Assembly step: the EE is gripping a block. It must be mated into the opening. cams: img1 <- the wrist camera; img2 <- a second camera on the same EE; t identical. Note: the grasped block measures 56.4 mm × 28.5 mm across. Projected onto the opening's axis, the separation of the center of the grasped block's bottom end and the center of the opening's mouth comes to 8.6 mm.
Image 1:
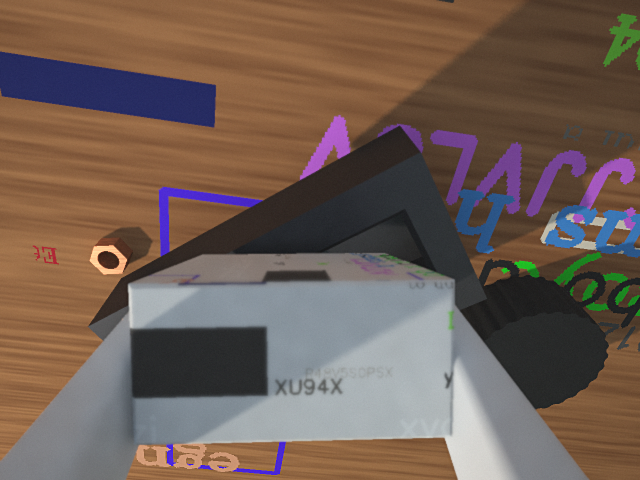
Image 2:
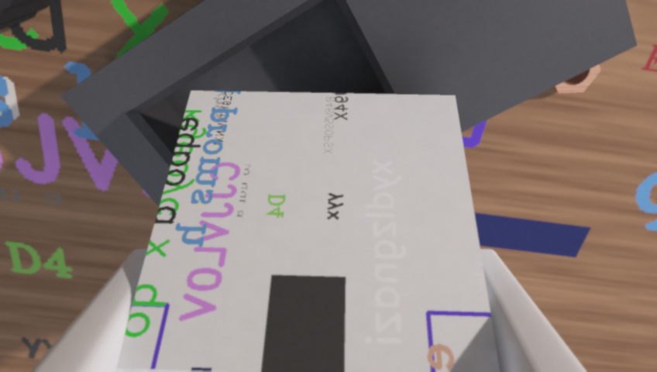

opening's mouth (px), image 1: [340, 289]
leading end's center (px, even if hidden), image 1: [294, 298]
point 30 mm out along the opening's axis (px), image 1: [348, 354]
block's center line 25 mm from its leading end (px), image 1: [294, 317]
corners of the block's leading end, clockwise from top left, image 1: [205, 256], [381, 255], [380, 339], [207, 342]
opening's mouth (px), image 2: [263, 110]
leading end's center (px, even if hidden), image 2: [323, 134]
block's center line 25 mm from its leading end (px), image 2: [318, 225]
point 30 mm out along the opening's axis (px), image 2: [245, 164]
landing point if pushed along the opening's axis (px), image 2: [323, 120]
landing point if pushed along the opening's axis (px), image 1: [294, 283]
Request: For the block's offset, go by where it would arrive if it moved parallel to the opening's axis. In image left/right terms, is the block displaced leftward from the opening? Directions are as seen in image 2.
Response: No
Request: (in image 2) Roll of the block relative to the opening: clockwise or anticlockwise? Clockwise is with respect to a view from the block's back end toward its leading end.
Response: clockwise
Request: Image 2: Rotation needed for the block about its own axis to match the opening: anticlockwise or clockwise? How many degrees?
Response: 30 degrees anticlockwise
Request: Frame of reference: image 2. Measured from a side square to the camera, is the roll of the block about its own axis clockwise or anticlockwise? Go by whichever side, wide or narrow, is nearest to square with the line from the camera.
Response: anticlockwise
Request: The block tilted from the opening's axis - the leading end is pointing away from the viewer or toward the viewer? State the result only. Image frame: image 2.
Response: toward
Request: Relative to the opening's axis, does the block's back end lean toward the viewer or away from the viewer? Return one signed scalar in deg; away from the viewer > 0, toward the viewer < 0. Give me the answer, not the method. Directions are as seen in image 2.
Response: 26
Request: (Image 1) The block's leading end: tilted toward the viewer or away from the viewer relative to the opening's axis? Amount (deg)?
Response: 26 degrees away
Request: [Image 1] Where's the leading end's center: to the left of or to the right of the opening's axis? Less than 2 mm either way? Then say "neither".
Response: left
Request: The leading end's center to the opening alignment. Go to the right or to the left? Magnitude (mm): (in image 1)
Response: 15.1 mm right
